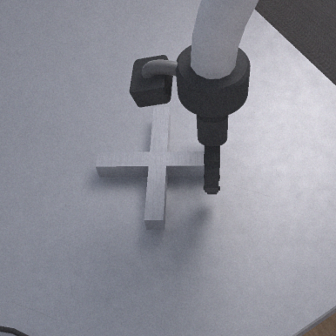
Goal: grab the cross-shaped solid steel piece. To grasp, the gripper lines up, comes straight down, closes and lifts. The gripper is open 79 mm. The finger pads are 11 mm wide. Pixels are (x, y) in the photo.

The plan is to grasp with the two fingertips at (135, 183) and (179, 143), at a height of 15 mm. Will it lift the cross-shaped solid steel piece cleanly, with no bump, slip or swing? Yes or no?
Yes
